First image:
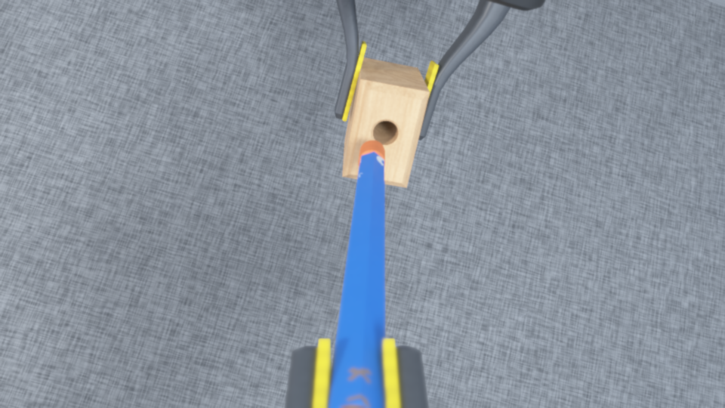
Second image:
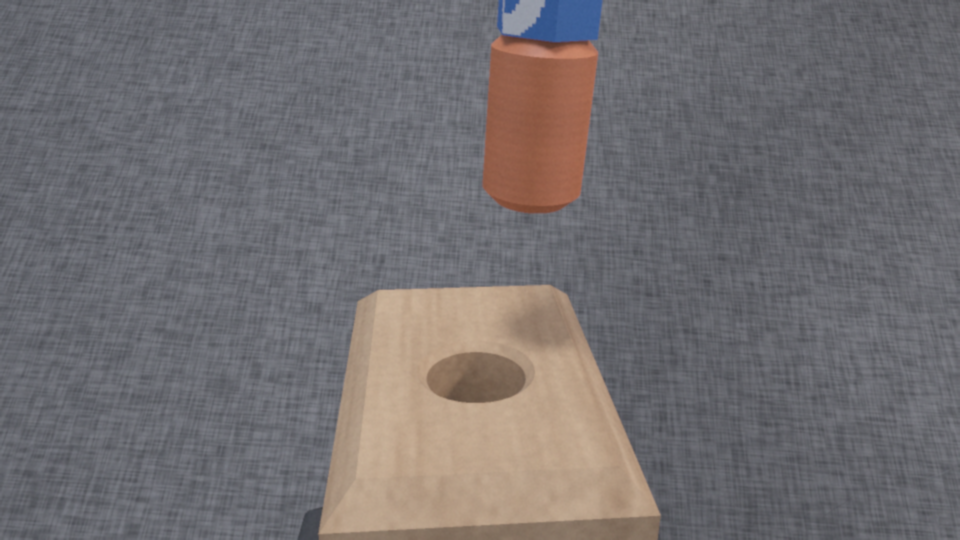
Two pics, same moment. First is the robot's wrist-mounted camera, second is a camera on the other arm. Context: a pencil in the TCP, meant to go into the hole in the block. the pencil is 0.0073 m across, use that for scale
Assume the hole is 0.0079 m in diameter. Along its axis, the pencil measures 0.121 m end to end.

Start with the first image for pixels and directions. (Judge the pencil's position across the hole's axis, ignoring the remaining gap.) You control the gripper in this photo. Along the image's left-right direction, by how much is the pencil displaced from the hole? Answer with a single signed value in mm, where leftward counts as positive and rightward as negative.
+5 mm

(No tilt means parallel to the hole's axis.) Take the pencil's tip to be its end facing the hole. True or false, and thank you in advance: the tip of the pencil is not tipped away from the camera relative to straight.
False

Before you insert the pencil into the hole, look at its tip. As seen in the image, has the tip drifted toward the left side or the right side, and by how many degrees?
The right side, 2 degrees

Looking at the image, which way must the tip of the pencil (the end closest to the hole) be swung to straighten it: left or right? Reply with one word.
left
